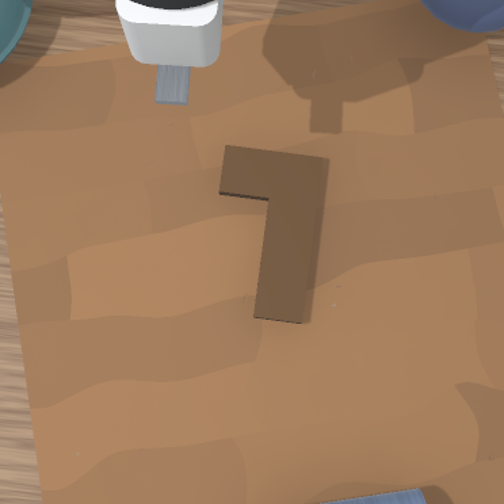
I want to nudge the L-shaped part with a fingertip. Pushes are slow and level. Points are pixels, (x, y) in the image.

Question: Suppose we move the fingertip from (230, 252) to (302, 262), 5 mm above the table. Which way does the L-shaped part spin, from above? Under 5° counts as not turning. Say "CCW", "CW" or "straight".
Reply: CCW
